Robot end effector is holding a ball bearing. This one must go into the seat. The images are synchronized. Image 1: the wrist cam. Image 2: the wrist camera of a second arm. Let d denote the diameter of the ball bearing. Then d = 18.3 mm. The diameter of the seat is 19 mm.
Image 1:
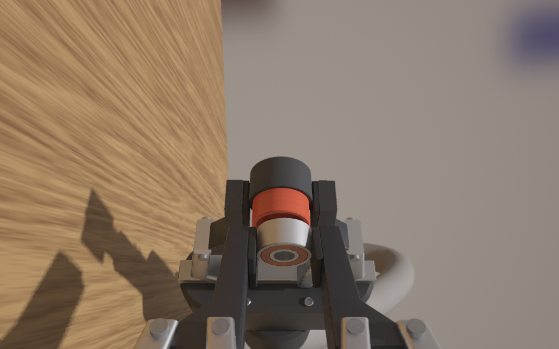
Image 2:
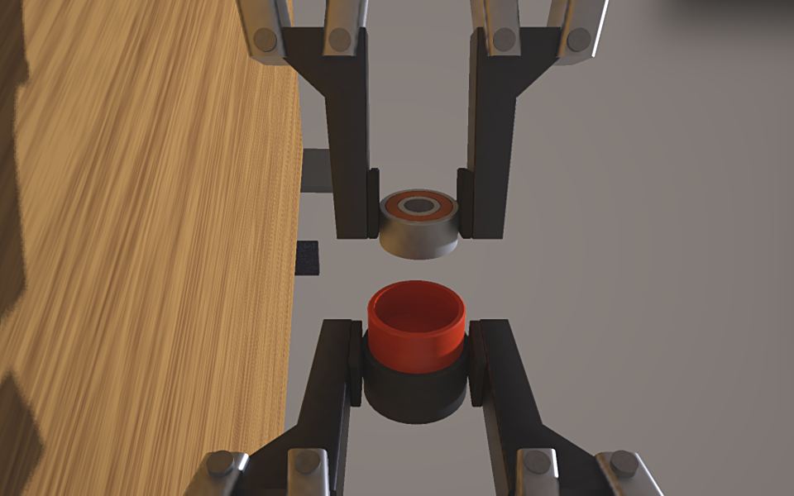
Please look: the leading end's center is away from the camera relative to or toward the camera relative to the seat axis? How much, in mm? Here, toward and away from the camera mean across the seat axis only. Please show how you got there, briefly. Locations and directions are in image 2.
Image 2: leading end at x=418, y=239, seat at x=416, y=306
Image 1: leading end at x=283, y=231, seat at x=280, y=226
Let g be the gap along the axis, d the offset away from image 2's camera, and s the offset to the right in image 2
s ≈ 0.1 mm
In image 2 it looks 15.6 mm out along the axis: 0.81 g + 0.58 d = 15.6
In image 1 it looks 1.9 mm out along the axis: 0.87 g - 0.5 d + 0.03 s = 1.9
Solving: g = 9.8 mm, d = 13.2 mm
Final answer: away, 13.2 mm
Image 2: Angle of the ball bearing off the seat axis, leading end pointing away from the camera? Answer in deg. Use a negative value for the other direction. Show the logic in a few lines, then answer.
If it were straight, the ball bearing would be seen about 61° from end-on
It's seen about 60° from end-on
Its back end leans 61 - 60 = 1° toward the camera, so its leading end points away from the camera
Final answer: +1
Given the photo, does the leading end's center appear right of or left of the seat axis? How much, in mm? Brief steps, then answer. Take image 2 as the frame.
Leading end at x=418, y=239, seat at x=416, y=306
Gap along the axis ≈ 9.7 mm
Pushed straight in, it lands at x=417, y=274
Its miss has a component of 0.5 px right
Scale that way ≈ 4.3 px/mm
Offset = 0.5 / 4.3 = 0.1 mm
Final answer: right, 0.1 mm
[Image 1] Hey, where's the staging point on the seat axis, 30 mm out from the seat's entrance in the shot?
x=281, y=304
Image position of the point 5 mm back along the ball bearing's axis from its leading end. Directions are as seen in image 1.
x=284, y=245
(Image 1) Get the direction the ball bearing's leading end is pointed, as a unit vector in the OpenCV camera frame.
[0.00, -0.80, 0.60]
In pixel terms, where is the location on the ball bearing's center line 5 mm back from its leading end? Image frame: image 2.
x=418, y=220
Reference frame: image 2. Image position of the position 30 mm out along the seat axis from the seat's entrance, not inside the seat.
x=419, y=182
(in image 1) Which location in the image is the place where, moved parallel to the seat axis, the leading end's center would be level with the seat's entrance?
x=283, y=207
